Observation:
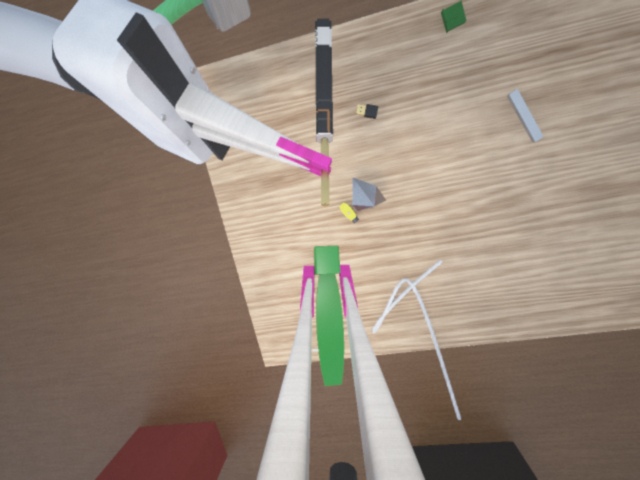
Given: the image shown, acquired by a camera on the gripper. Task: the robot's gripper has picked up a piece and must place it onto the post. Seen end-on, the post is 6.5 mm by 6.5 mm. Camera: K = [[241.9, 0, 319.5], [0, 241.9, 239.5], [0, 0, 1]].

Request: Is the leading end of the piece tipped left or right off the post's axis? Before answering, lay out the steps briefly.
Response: Leading end at [325, 247]
50 mm back along its center line: [329, 317]
If it were straight, that would be at [326, 317]
The difference has a component of 2.9 px right
At about 1.41 px/mm, that's 2.9 / 1.41 = 2.1 mm
Its tail end leans asin(2.1 / 50) = 2° that way, so its leading end points left
Final answer: Left
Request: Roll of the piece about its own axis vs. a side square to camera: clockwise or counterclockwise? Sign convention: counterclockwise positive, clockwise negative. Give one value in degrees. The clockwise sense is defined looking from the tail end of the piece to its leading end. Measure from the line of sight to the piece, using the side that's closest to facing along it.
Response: -6
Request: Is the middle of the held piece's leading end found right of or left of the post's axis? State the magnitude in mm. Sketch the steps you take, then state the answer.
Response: Leading end at [325, 247], post at [325, 206]
Gap along the axis ≈ 32.3 mm
Pushed straight on, it lands at [325, 205]
Its miss has a component of 0.3 px left
Scale that way ≈ 1.3 px/mm
Offset = 0.3 / 1.3 = 0.2 mm
Final answer: Left, 0.2 mm
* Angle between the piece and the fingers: 51°
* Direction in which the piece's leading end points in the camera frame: [-0.05, -0.98, 0.17]
